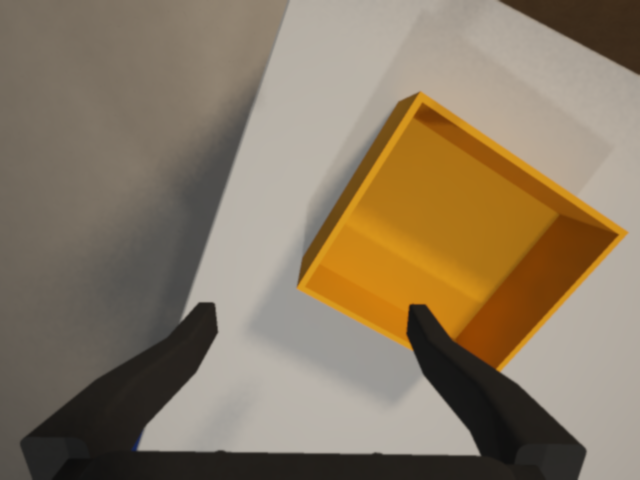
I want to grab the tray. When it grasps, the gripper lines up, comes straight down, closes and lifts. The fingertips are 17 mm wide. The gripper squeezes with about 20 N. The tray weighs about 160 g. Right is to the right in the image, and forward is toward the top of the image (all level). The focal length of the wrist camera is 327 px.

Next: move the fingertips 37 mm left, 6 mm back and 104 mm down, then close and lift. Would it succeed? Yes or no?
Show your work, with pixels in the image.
Open fingertips: (212, 253) and (325, 253)
Their height above the table: 14 mm
Way in: clear.
The fingers overlap it by 41 mm from their tips.
Width at the pads: 11 mm
Once gripped, the pads press on it about 15° from head-on.
Weight: about 160 g
Center of mass: (437, 243), 95 mm horizontally from the middle of where it's gripped
The pads can hold that.
Answer: Yes

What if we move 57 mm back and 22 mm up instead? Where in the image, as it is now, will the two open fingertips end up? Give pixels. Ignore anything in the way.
(213, 457) and (408, 460)

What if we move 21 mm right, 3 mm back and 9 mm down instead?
(266, 315) and (445, 316)

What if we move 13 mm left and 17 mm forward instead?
(184, 284) and (381, 285)

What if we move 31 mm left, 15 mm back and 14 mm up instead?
(138, 367) and (339, 369)

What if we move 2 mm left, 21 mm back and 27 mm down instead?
(233, 325) and (389, 326)

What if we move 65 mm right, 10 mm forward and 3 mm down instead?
(361, 297) and (554, 298)

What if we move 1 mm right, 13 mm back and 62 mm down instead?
(250, 285) and (384, 286)

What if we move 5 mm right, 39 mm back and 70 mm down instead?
(261, 313) and (386, 314)
